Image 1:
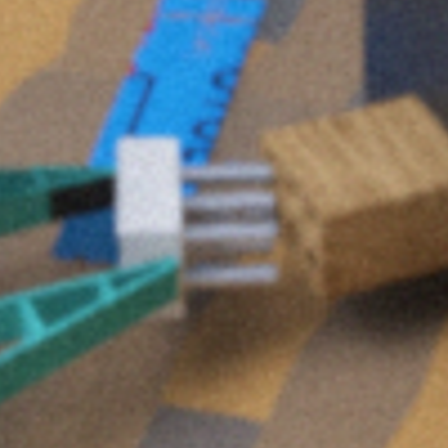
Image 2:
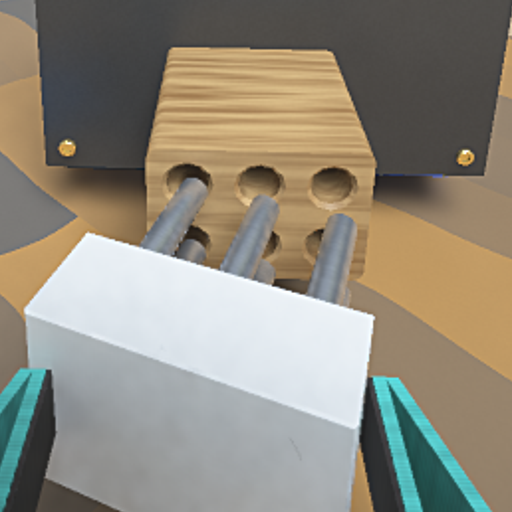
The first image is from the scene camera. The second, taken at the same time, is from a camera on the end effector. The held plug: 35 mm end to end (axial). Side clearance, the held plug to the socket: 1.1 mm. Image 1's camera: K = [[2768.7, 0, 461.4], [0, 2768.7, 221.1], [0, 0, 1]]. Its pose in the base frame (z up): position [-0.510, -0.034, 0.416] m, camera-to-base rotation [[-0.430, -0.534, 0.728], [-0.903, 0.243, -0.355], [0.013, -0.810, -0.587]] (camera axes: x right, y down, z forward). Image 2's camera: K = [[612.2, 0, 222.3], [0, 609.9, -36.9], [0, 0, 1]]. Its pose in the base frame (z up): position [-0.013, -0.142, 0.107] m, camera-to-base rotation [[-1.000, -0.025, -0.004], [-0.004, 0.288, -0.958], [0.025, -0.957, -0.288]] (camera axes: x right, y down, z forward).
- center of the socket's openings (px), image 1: (291, 216)
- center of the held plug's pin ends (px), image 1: (272, 223)
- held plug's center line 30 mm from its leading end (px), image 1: (143, 228)
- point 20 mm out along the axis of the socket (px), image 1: (212, 237)
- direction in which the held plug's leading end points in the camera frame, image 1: [0.99, -0.04, 0.11]
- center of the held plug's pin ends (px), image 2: (263, 240)
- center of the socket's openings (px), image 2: (258, 217)
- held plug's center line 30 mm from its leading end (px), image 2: (192, 410)
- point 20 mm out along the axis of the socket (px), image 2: (265, 317)
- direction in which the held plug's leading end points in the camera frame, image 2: [0.33, -0.25, 0.91]
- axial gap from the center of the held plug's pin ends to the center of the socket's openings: 5 mm
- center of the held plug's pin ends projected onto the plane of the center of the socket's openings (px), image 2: (261, 218)
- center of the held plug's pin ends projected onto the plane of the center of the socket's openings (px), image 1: (292, 218)
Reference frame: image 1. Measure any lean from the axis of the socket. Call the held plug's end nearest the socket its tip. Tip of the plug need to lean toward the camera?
No
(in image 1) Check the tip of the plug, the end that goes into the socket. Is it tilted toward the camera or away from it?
Toward the camera
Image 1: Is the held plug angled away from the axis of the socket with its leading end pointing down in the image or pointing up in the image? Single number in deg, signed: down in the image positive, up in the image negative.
13
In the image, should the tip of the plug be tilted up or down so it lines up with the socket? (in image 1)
up
